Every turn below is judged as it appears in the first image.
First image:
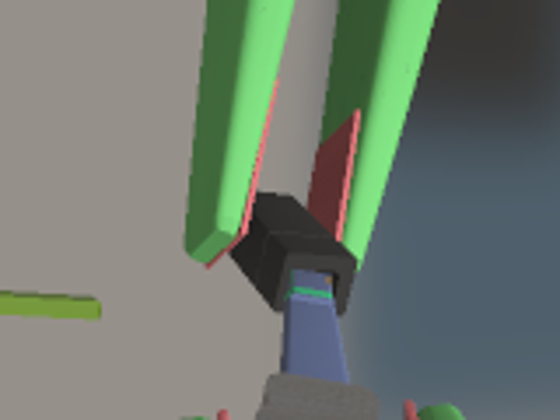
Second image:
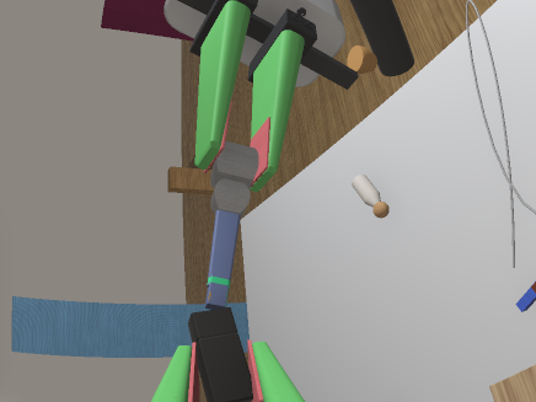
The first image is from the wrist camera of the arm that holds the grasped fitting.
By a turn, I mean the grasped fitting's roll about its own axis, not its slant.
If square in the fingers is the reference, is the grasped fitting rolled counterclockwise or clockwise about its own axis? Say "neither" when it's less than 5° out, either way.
Clockwise
